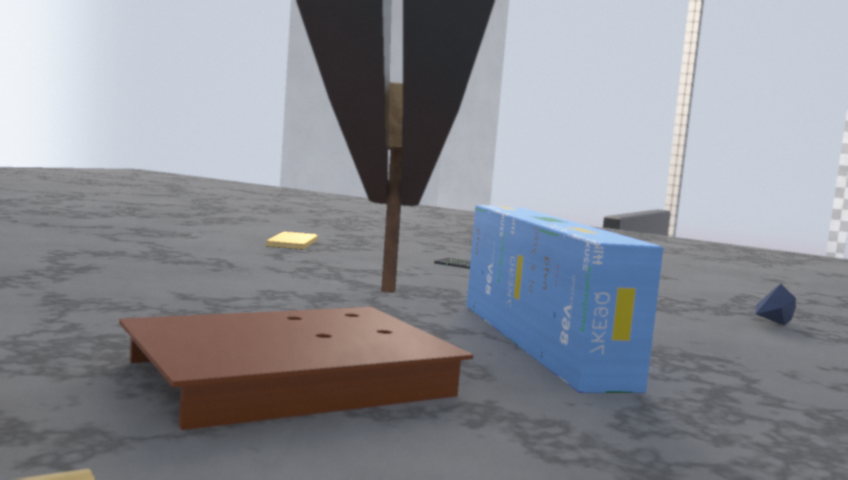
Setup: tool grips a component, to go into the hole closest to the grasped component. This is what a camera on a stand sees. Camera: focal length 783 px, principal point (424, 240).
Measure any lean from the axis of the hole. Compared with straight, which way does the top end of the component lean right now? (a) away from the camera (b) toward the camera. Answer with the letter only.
a
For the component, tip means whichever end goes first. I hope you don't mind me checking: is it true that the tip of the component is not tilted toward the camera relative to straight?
No
